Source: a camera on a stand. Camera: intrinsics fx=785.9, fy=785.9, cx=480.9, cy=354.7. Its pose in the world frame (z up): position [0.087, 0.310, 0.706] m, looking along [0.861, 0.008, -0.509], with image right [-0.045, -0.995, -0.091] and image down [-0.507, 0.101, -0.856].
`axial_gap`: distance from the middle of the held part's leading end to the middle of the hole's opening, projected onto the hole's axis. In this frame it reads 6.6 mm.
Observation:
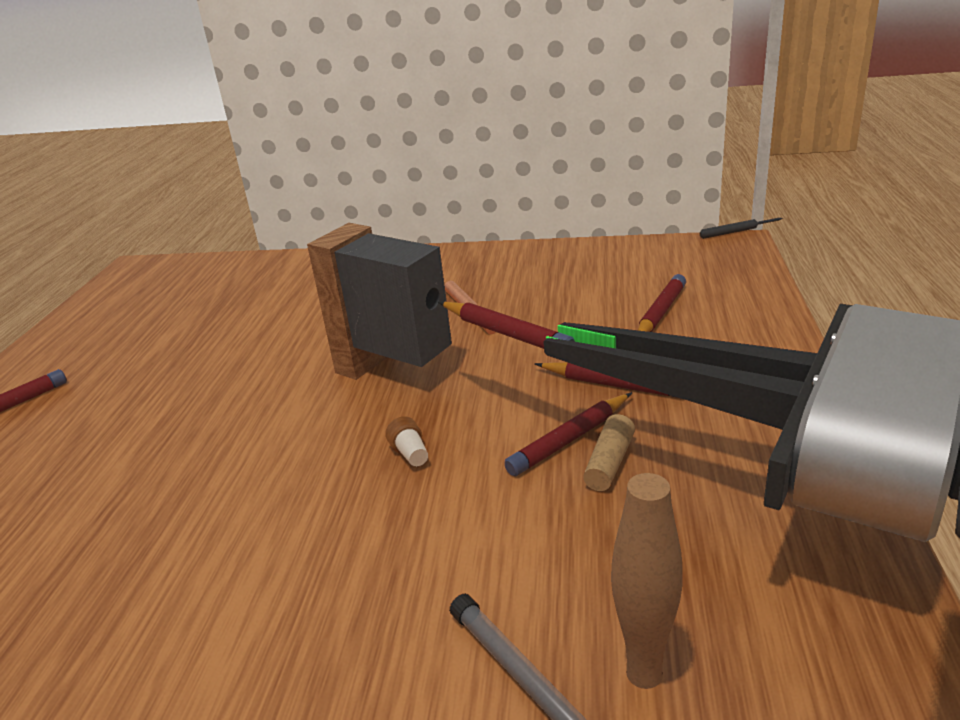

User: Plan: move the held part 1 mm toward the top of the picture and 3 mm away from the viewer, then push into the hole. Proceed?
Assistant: No. Swing the held part's tail end 4 deg toward the top of the picture and 7 deg away from the viewer, pivoting on its leading end. Then make that move, and push it straight in.
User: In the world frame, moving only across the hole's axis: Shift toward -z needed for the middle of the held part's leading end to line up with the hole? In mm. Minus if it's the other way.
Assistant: 1
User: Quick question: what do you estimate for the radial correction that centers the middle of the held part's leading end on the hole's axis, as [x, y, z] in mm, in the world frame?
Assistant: [2.6, -2.0, -0.9]
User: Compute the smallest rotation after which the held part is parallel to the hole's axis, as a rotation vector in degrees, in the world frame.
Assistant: [0, 0, 8]
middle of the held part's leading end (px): (438, 302)
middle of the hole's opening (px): (432, 298)
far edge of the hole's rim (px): (439, 300)
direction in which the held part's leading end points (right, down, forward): [-0.73, -0.28, 0.62]
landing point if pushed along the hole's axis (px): (428, 299)
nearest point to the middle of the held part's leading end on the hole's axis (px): (442, 301)
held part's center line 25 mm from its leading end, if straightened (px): (476, 311)
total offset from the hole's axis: 3 mm
